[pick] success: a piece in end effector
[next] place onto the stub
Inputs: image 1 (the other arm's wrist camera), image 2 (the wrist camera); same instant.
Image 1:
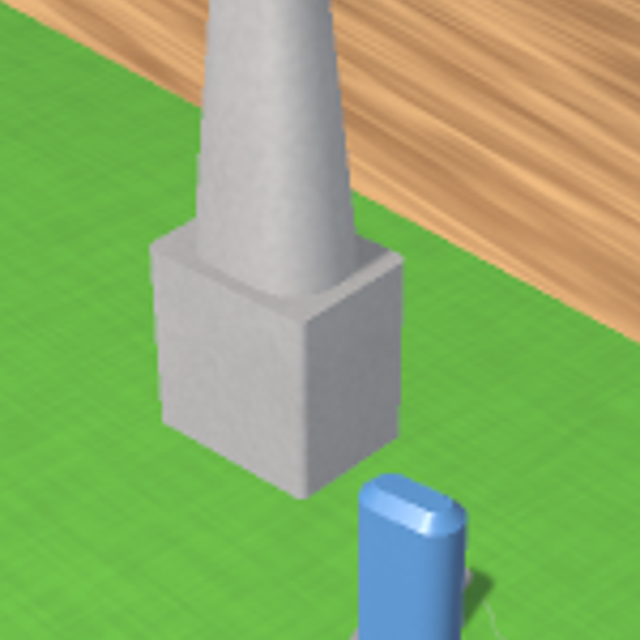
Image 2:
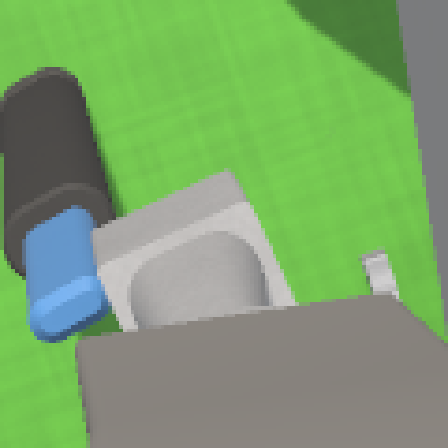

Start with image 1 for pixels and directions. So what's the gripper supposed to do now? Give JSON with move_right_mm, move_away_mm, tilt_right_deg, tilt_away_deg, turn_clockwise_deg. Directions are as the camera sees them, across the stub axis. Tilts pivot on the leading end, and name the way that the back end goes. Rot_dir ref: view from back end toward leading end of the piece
{"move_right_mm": 9.7, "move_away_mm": -7.4, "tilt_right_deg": 0, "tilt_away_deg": 1, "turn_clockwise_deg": -5}
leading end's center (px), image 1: [279, 429]
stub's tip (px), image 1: [413, 492]
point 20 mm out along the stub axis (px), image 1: [421, 244]
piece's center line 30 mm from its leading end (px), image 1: [270, 45]
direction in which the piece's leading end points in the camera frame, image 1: [0.05, 0.71, 0.70]
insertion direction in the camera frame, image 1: [0.05, 0.72, 0.70]
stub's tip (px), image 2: [70, 312]
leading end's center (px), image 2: [183, 250]
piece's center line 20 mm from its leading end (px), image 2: [202, 304]
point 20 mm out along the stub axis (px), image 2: [79, 373]
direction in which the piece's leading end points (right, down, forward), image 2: [0.02, -0.01, 1.00]
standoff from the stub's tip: 0.02 cm
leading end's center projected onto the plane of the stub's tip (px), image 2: [182, 250]
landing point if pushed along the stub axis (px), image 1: [279, 431]
